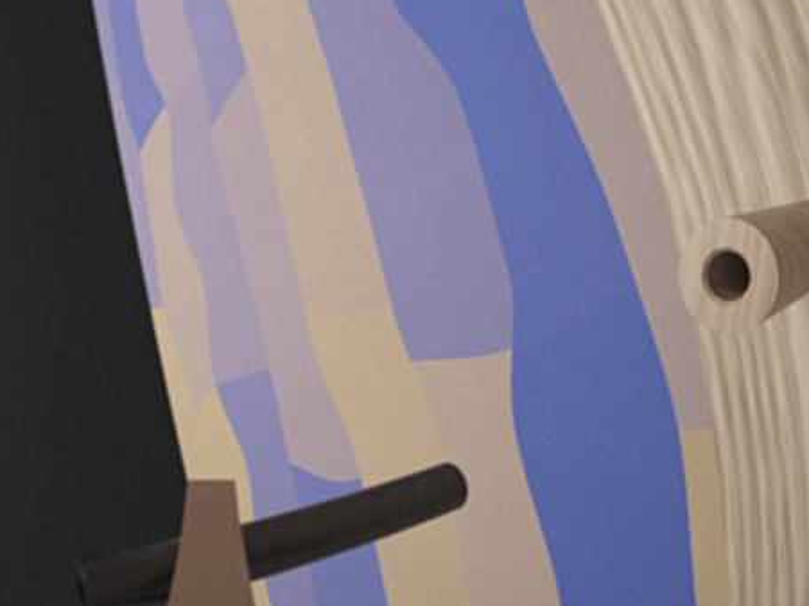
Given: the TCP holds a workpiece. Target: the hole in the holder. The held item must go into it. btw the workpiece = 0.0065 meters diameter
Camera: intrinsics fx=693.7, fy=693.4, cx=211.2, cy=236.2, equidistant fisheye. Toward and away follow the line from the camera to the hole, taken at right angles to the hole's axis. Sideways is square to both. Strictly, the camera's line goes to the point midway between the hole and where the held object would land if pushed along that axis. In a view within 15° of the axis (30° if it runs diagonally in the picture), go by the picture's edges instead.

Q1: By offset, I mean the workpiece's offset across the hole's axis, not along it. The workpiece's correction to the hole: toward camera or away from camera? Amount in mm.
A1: Toward camera, 29.5 mm.
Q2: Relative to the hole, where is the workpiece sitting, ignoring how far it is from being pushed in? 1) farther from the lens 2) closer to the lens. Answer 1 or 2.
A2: 1
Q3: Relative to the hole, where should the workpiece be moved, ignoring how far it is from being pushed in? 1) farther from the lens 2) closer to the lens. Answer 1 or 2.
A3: 2
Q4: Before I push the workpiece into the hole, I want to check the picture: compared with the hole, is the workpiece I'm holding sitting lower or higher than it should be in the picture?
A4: lower
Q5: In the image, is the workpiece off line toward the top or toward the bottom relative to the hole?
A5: Toward the bottom
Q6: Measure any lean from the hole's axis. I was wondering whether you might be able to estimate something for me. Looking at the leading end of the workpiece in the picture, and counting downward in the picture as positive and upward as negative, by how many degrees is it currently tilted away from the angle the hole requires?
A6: +2°
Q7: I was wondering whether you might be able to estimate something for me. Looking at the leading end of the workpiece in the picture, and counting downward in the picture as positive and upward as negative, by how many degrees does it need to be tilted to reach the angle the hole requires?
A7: -2°
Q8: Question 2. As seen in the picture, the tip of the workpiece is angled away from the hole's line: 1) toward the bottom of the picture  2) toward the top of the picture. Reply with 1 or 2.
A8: 1
